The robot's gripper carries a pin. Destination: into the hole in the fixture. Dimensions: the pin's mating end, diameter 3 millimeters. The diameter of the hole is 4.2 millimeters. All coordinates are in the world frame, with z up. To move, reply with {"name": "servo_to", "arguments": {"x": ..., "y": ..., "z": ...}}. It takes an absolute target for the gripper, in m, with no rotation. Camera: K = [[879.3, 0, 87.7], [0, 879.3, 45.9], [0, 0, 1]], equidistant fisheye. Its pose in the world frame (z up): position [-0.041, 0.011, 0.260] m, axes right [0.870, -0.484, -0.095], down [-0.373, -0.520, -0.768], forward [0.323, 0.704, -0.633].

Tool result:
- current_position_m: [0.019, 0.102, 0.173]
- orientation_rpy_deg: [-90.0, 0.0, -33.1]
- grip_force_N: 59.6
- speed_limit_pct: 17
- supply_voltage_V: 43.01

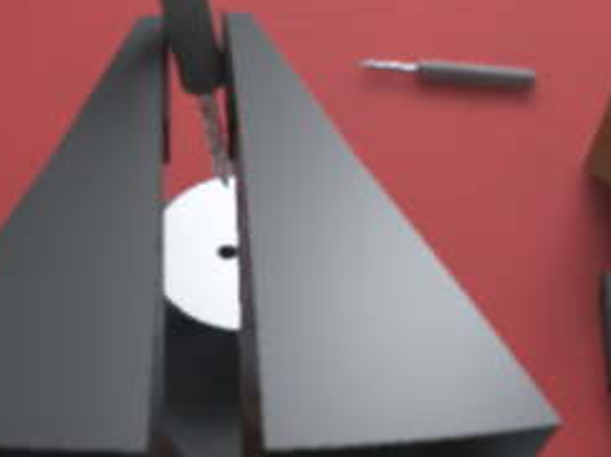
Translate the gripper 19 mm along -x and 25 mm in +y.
{"name": "servo_to", "arguments": {"x": 0.000, "y": 0.127, "z": 0.173}}

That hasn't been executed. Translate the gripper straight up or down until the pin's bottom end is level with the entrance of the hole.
{"name": "servo_to", "arguments": {"x": 0.019, "y": 0.102, "z": 0.154}}
